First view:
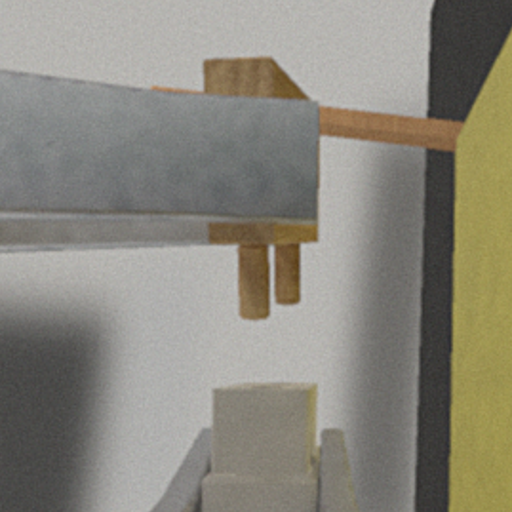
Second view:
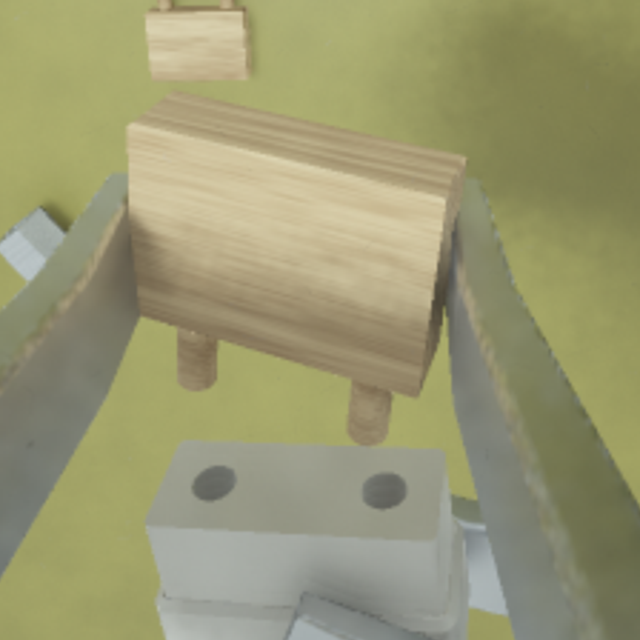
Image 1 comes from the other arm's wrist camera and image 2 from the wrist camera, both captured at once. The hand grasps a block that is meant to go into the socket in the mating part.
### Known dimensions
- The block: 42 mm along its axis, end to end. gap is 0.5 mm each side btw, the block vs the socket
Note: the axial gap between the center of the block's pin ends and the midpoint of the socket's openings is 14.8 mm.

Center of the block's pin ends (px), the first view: (272, 310)
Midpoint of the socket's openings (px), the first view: (273, 385)
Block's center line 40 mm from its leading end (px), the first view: (270, 95)
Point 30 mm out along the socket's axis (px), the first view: (274, 233)
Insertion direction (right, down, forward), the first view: [-0.01, 1.00, 0.00]
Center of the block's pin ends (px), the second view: (279, 406)
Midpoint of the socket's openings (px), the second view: (297, 486)
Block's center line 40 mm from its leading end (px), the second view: (296, 150)
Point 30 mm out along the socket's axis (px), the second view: (264, 314)
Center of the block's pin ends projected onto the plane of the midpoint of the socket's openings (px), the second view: (295, 487)
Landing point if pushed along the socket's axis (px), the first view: (272, 385)
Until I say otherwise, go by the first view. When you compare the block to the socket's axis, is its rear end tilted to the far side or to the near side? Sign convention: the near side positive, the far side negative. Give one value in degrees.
+12
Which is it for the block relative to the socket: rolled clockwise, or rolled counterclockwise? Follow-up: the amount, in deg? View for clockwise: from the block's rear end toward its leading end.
Clockwise, 9°
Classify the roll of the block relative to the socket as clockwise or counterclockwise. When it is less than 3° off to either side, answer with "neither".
Clockwise
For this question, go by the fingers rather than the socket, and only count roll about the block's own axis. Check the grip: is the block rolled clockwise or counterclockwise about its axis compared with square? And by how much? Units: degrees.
Clockwise, 16°
